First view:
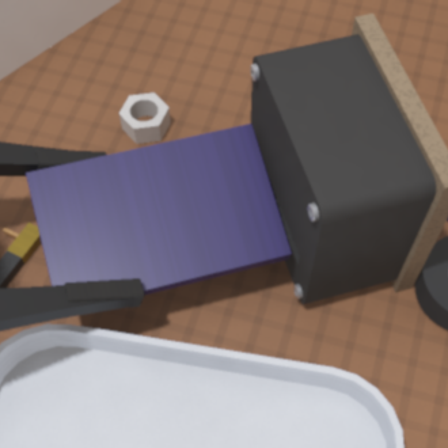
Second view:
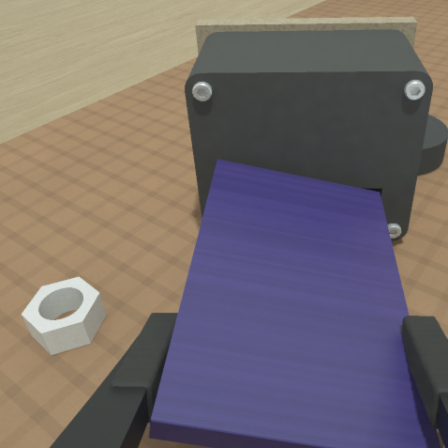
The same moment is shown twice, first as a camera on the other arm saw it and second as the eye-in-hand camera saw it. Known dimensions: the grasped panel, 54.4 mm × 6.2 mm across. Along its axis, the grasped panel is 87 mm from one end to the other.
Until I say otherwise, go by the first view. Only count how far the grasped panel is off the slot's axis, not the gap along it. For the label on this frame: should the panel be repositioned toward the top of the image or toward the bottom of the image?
Bottom

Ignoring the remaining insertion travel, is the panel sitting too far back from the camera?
No.

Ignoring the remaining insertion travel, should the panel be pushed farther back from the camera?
Yes.
